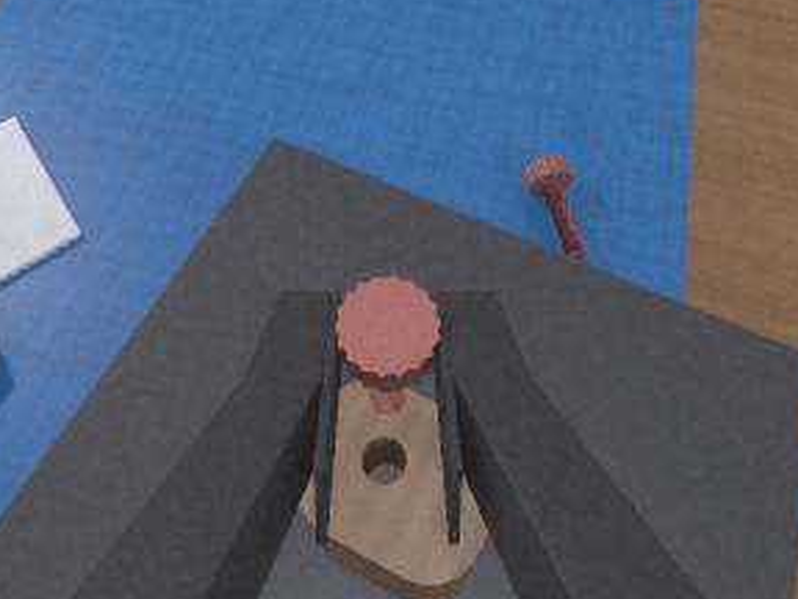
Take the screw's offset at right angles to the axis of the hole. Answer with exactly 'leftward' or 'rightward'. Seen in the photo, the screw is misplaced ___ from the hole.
rightward

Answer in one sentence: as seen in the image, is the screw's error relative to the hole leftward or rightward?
Its error is rightward.

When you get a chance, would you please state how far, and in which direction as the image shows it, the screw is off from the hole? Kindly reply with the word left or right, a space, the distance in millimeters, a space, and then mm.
right 1.5 mm

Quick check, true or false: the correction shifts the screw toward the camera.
True

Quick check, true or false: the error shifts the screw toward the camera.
False

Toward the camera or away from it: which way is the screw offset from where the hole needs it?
Away
